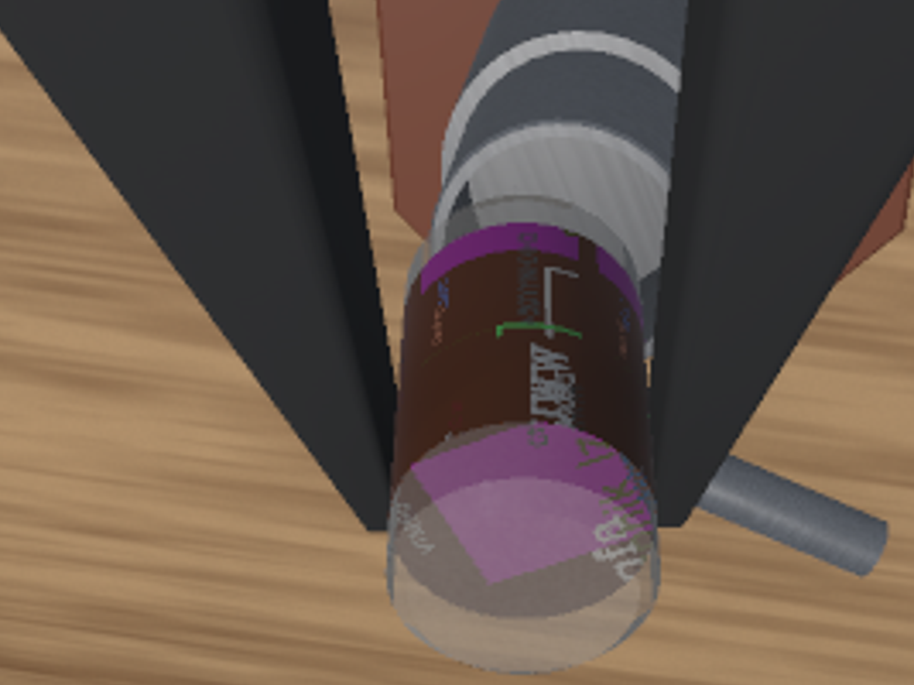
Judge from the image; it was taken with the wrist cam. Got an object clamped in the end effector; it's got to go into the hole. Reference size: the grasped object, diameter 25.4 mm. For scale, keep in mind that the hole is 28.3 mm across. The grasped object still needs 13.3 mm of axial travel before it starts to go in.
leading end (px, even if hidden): (522, 289)
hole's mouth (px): (564, 260)
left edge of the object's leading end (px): (425, 272)
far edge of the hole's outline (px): (536, 365)
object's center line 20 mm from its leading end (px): (523, 411)
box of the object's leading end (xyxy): [425, 201, 620, 369]
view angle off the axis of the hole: 27°
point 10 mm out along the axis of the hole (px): (554, 302)
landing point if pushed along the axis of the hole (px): (537, 233)
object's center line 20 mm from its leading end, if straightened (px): (496, 386)
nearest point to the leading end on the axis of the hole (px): (550, 317)
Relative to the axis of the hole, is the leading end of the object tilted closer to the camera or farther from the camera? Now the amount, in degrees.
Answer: 6° closer
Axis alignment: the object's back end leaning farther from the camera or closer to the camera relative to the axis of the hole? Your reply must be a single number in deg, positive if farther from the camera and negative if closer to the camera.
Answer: +6
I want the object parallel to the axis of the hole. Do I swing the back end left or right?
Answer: left
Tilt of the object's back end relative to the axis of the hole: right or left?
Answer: right
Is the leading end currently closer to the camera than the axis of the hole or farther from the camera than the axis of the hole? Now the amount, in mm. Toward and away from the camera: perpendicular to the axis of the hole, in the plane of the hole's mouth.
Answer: 2.3 mm closer
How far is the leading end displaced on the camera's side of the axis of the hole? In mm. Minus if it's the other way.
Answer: +2.3
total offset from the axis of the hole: 4.3 mm
